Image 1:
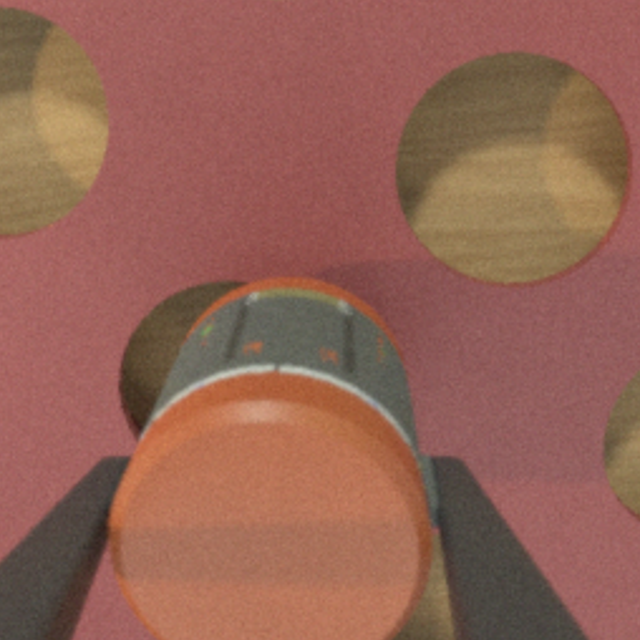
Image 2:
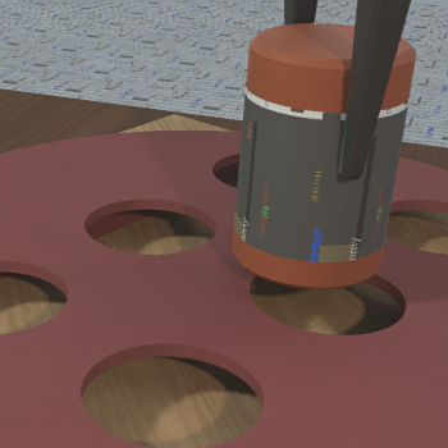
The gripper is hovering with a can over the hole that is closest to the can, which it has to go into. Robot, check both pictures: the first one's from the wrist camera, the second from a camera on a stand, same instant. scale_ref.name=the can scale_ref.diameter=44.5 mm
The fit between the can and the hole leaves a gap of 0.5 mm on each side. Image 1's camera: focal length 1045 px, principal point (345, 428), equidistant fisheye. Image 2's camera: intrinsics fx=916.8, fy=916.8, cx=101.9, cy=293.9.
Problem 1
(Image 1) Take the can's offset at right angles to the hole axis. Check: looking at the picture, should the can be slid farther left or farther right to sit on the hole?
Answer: Farther left

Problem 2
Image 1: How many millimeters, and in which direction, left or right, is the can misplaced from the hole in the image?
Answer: 11.4 mm, right

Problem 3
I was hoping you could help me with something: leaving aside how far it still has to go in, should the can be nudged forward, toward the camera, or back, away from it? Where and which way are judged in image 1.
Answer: back

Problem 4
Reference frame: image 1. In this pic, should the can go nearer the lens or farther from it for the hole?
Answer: Farther

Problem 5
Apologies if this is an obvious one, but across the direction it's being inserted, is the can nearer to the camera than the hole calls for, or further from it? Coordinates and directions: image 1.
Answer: nearer
